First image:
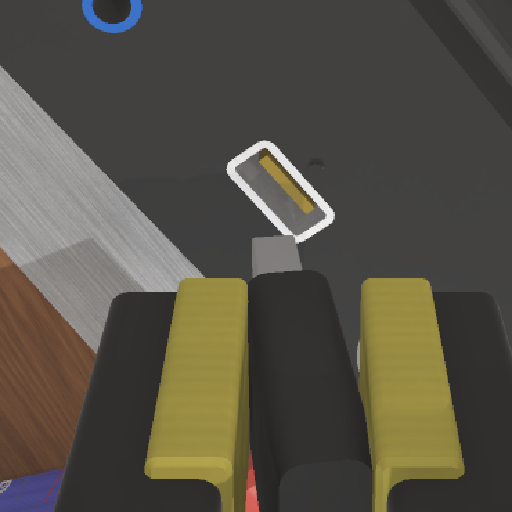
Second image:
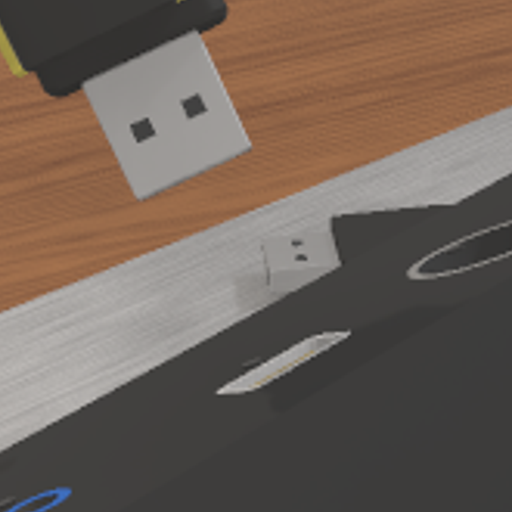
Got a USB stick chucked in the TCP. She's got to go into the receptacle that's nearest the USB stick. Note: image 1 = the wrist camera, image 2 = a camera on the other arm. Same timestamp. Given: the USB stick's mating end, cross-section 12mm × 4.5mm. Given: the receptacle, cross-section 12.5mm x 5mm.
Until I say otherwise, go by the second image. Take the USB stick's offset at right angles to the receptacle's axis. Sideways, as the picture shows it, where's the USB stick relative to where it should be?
Too far left
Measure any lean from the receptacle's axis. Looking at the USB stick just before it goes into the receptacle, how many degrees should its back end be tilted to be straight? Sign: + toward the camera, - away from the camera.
+8°
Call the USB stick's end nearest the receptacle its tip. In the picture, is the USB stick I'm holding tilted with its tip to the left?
No
